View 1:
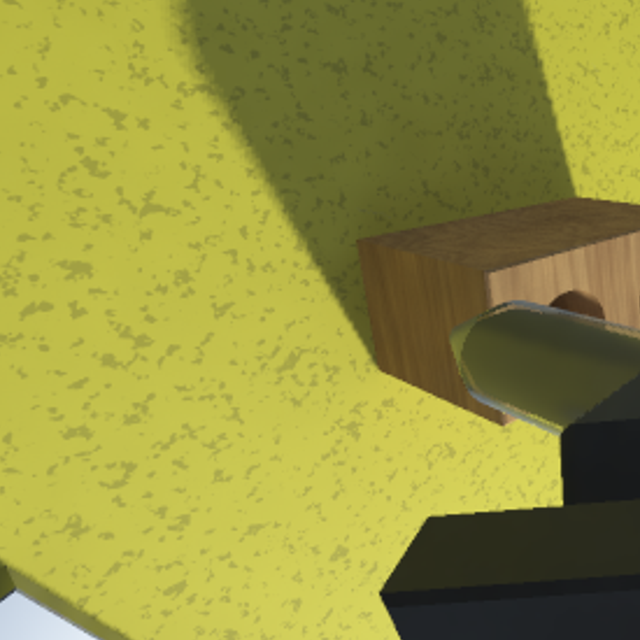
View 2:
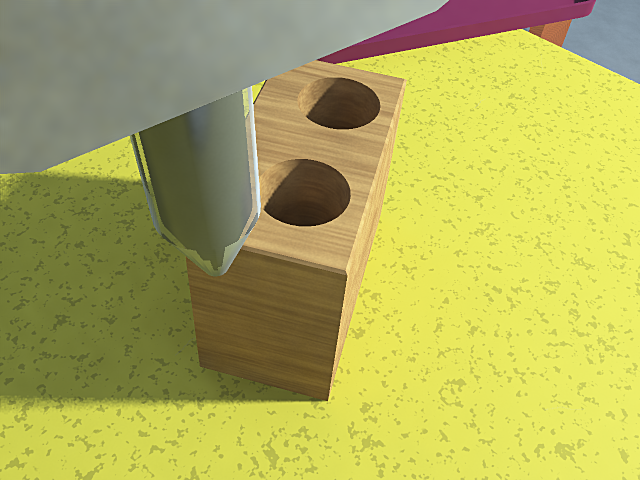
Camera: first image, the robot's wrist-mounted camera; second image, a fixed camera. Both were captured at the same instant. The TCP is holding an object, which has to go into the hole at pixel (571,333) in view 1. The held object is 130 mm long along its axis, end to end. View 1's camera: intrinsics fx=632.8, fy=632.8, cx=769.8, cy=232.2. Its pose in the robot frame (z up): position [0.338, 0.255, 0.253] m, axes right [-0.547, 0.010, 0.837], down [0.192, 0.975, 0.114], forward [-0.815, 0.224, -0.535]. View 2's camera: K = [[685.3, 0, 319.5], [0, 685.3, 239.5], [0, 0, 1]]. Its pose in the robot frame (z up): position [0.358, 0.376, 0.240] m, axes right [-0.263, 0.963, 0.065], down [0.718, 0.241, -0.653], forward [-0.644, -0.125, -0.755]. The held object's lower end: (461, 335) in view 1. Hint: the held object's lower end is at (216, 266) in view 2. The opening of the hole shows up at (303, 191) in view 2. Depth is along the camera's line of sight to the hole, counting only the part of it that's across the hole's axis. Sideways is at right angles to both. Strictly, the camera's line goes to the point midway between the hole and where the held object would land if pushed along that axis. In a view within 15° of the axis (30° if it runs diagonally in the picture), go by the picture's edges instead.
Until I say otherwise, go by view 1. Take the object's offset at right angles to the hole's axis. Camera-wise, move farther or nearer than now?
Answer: Farther
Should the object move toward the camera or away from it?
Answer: away
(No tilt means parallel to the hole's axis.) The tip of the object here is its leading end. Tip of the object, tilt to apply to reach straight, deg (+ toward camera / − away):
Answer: 3°
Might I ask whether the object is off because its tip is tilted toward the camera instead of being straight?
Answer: No
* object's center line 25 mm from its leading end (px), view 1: (511, 352)
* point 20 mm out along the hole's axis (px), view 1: (611, 345)
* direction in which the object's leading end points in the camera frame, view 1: [-0.81, -0.08, 0.58]
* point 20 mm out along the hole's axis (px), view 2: (306, 145)
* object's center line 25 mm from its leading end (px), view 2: (206, 208)
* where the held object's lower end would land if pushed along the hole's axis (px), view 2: (217, 274)
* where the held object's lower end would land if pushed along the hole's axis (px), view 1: (454, 333)
